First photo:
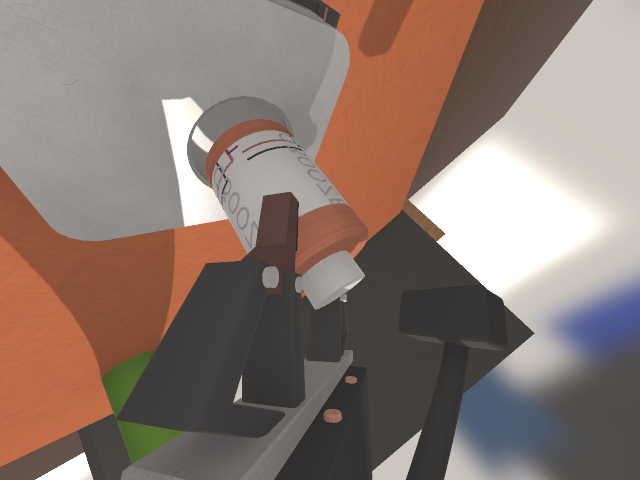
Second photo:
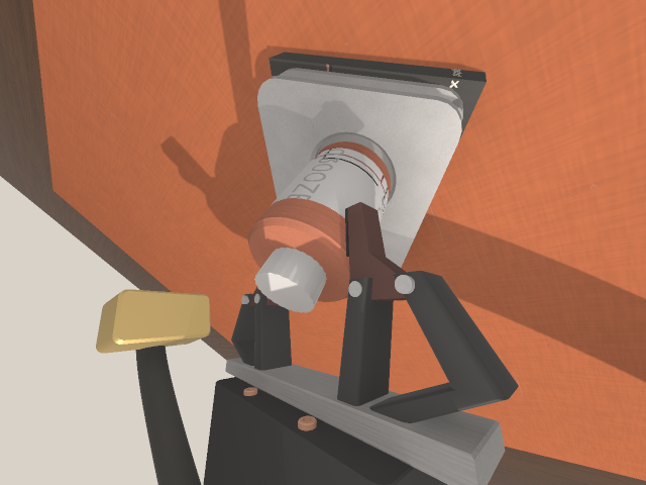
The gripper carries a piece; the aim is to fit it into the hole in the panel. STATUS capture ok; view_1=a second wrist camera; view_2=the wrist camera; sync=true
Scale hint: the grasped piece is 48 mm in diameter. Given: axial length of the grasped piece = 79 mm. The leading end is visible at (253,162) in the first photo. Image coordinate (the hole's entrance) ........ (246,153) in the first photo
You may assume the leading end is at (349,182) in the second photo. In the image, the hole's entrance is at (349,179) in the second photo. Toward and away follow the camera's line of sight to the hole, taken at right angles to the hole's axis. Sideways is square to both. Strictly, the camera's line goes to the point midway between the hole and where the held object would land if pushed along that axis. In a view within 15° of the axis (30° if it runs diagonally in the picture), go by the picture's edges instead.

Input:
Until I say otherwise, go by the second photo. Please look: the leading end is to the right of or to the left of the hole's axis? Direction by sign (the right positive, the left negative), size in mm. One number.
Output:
0.8
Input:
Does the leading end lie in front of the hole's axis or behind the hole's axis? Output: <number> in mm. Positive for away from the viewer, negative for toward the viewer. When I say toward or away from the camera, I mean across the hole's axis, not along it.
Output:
-2.0
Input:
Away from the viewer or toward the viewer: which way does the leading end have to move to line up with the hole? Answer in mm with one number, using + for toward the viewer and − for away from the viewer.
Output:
-2.0
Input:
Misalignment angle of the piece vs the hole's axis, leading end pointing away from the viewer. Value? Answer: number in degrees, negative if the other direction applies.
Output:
3
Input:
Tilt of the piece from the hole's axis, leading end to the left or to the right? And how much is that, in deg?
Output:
1 deg left
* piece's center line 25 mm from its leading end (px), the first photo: (276,196)
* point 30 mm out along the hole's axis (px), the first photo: (272,193)
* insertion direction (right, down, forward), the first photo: [-0.52, -0.77, 0.37]
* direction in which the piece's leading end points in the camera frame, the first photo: [-0.54, -0.78, 0.33]
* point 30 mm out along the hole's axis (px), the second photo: (330,209)
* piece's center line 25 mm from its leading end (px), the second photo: (334,207)
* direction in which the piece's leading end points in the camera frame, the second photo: [0.37, -0.69, 0.62]
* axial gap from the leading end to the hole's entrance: 5.4 mm
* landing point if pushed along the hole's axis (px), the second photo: (352,177)
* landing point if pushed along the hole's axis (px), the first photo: (249,156)
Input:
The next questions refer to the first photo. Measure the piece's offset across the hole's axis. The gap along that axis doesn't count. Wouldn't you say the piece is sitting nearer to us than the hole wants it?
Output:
No
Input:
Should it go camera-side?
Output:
Yes.
